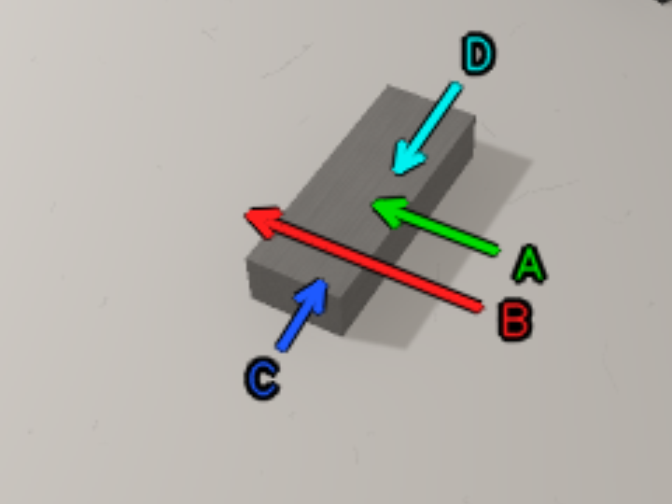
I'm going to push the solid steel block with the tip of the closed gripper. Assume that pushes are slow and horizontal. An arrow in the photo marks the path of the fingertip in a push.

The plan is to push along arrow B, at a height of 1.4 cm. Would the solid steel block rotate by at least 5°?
Yes.
